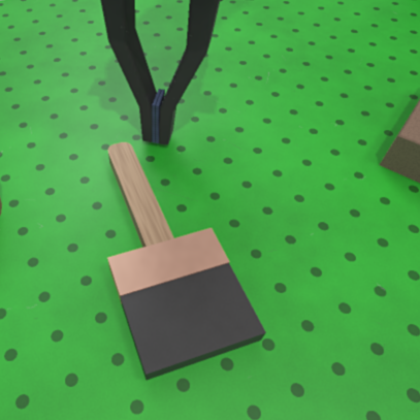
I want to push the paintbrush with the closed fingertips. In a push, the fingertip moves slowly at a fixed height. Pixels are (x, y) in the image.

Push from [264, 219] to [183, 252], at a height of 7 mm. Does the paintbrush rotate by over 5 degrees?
No
